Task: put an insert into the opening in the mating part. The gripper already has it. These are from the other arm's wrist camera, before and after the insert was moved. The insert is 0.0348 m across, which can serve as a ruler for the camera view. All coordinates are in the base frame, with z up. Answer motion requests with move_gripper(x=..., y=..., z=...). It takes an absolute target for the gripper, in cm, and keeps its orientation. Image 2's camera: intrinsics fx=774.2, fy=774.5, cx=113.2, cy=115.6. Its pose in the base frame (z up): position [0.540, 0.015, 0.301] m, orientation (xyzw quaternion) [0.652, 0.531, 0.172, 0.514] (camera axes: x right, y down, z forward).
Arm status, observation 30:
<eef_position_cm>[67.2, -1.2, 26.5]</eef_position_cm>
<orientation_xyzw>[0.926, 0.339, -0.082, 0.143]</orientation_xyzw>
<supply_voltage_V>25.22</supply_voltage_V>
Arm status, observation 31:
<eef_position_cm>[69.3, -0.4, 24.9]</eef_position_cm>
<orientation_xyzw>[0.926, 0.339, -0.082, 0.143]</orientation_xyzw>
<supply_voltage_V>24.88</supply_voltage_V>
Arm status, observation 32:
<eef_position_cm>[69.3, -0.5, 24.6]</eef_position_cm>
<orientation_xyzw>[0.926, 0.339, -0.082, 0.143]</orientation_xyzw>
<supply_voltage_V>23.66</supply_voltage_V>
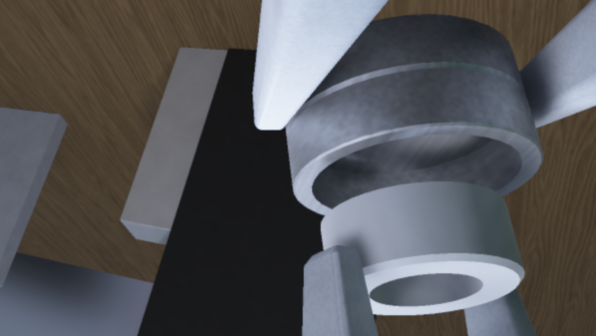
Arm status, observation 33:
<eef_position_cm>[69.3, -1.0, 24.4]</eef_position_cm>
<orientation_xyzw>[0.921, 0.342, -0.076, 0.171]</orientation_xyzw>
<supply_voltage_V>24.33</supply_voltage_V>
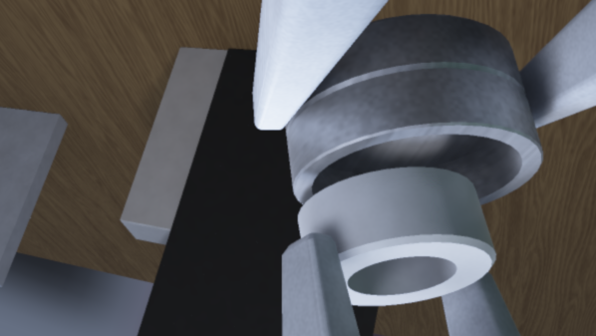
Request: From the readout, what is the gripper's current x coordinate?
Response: 69.3
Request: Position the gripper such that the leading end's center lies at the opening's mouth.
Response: move_gripper(x=68.6, y=-0.5, z=24.0)
